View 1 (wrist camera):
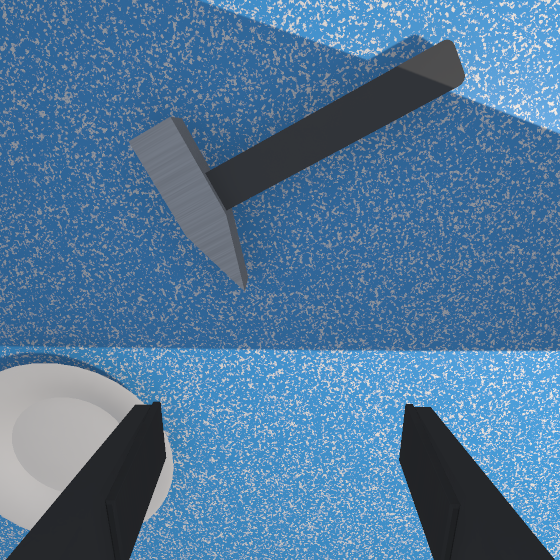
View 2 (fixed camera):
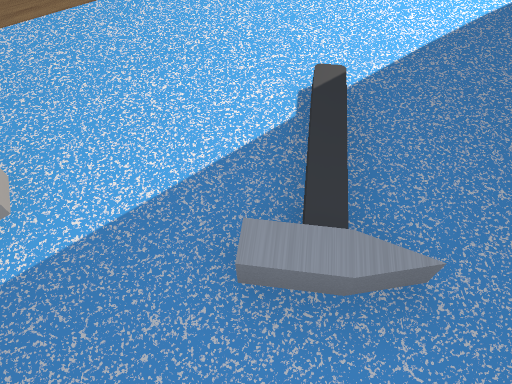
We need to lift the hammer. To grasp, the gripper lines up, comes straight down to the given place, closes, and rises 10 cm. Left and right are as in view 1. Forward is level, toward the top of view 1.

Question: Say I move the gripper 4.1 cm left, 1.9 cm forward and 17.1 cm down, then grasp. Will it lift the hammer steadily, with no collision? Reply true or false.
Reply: true

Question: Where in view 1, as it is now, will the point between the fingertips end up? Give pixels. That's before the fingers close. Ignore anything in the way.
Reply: (217, 224)

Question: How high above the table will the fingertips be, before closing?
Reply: 0.8 cm

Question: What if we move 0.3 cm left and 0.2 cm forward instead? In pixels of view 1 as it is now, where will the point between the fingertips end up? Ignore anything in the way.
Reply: (272, 425)

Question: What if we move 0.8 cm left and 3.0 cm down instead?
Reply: (257, 371)

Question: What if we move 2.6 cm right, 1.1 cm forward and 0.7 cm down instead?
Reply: (381, 380)

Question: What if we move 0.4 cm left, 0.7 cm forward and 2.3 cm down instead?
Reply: (269, 361)

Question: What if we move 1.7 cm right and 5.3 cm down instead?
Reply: (327, 338)

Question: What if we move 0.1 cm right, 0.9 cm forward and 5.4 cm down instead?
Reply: (286, 313)
